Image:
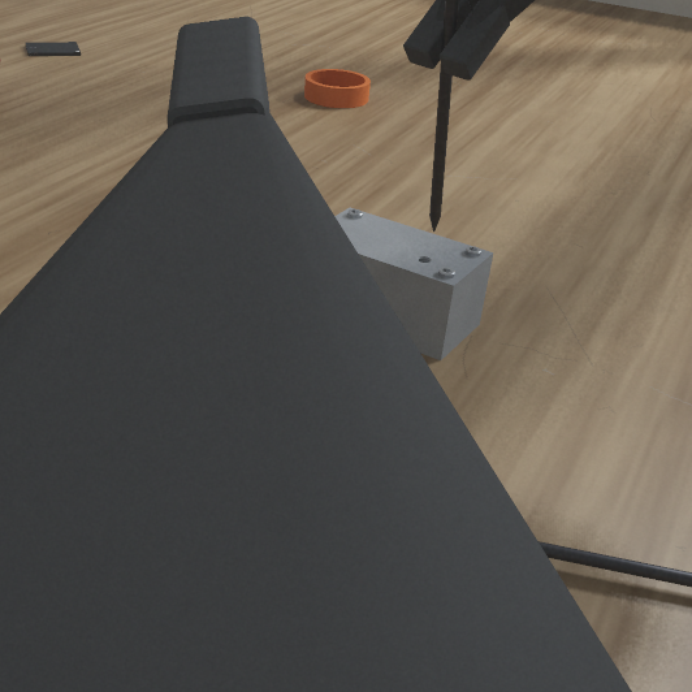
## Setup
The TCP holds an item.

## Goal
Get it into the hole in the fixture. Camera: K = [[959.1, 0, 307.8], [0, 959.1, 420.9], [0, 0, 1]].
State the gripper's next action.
Tilt the item's top 4° right and 4° to the far side, pivoting on its bottom. Move the item 1.8 mm left and 9.6 mm to the far side. Then push it straight in.
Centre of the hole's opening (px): (424, 259)
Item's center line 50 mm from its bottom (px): (445, 77)
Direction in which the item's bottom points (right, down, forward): [0.01, 0.78, 0.63]
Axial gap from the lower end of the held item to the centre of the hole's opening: 14.9 mm
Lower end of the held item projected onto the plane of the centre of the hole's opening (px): (427, 272)
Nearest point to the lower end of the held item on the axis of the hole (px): (430, 219)
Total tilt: 6°
